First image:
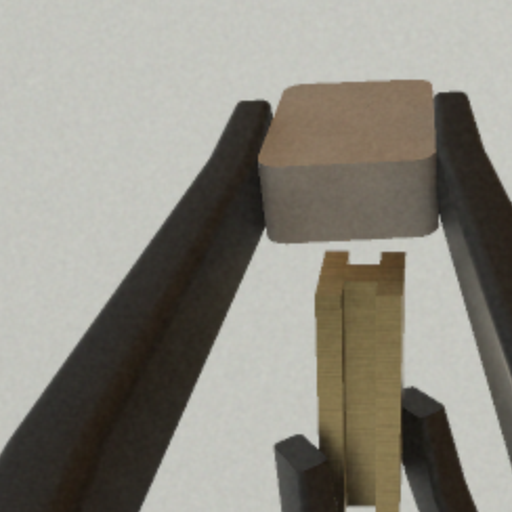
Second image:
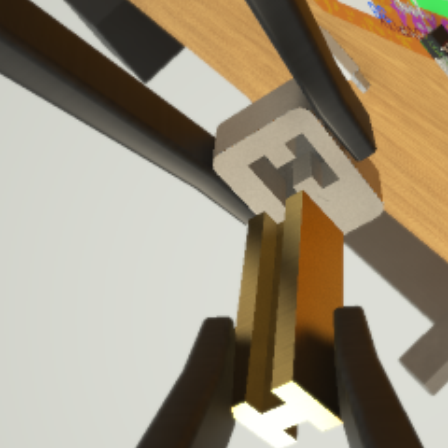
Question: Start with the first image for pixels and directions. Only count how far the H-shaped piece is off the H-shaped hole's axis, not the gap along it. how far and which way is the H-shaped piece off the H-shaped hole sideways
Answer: 2 mm left
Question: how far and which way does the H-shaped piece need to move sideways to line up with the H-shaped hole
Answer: 2 mm right
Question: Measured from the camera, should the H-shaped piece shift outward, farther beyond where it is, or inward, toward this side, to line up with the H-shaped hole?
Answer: Inward
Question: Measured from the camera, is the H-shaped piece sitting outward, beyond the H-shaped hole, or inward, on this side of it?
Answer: Outward
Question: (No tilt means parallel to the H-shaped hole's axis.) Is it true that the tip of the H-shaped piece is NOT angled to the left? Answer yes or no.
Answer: yes
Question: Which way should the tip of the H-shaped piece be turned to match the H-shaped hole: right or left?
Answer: Left
